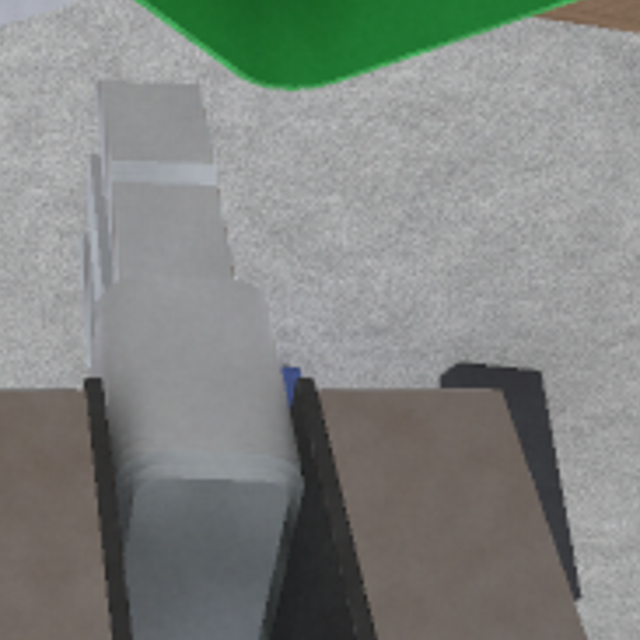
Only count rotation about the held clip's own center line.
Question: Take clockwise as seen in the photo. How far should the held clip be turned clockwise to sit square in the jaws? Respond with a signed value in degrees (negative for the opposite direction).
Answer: -2
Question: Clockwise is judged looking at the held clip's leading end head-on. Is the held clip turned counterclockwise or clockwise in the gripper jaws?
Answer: Counterclockwise
